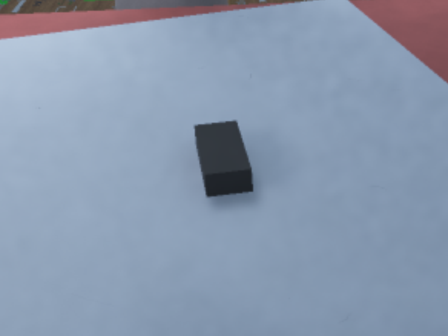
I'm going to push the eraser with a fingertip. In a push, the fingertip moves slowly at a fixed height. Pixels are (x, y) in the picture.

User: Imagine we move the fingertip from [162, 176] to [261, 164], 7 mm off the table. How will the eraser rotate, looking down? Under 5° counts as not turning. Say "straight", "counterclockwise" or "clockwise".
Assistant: counterclockwise

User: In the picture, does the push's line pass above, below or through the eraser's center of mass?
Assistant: Below it

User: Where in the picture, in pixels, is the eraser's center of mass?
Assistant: [222, 156]

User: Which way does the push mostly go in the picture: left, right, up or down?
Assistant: right
